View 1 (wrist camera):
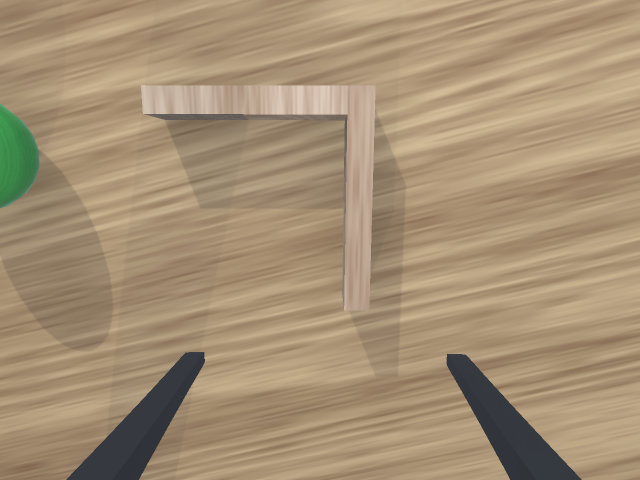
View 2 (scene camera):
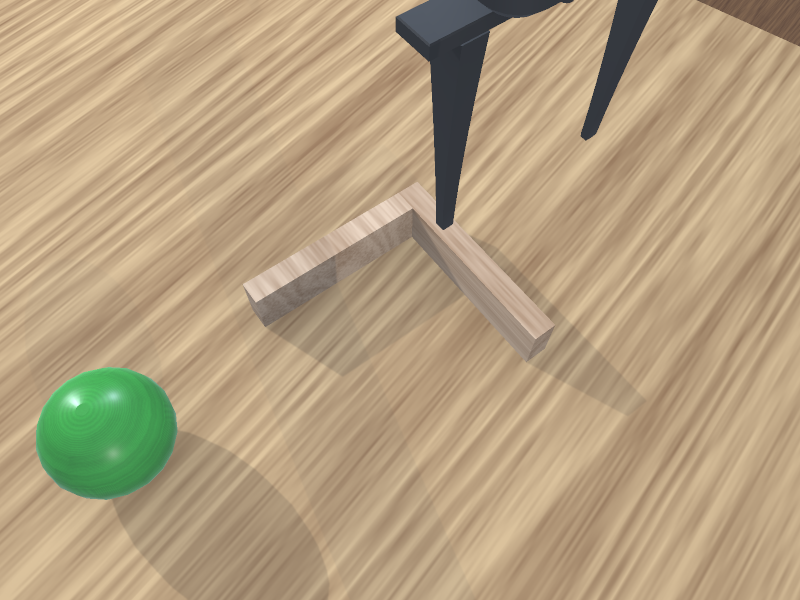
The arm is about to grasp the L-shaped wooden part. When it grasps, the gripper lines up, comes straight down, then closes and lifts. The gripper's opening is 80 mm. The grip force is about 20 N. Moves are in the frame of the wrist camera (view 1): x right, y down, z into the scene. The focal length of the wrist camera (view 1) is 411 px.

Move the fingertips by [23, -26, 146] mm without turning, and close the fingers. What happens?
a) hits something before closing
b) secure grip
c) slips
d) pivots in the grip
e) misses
b
